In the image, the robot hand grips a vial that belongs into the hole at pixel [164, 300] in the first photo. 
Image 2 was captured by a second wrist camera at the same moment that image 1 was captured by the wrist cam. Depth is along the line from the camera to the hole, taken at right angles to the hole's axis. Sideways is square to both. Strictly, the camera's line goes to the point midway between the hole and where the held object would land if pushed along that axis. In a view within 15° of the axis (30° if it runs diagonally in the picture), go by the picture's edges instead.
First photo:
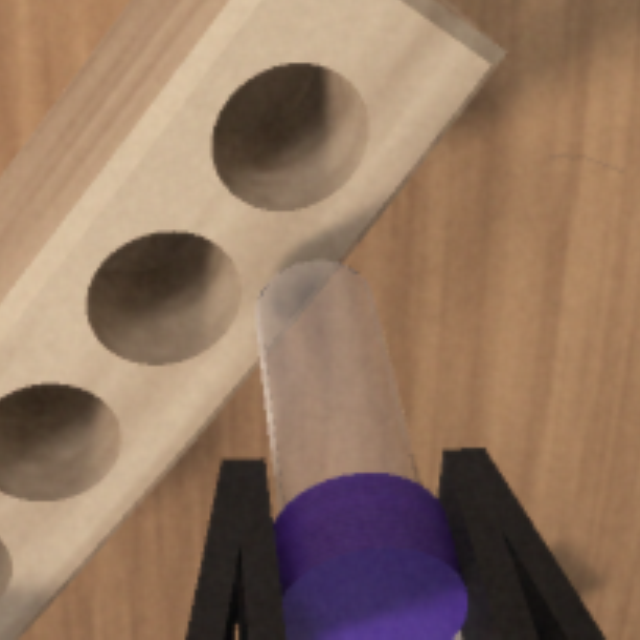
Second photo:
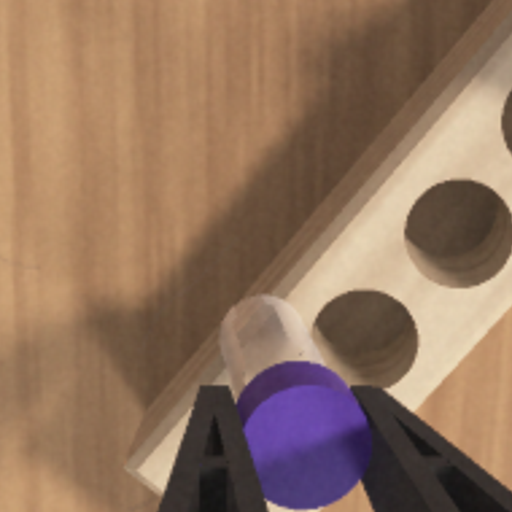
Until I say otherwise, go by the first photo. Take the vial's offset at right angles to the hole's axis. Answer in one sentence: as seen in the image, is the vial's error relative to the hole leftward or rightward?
Its error is rightward.
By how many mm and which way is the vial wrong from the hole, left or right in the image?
14.3 mm right
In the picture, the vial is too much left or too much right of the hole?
Too much right
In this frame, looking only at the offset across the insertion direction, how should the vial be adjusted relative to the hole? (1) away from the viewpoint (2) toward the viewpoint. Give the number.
2
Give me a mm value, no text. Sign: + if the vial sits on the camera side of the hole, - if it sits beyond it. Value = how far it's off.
-6.4
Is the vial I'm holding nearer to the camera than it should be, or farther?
It's farther than it should be.
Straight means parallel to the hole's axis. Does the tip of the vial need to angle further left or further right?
Further left
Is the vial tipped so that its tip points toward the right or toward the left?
Its tip points toward the right.
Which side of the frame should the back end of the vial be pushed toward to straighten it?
Right
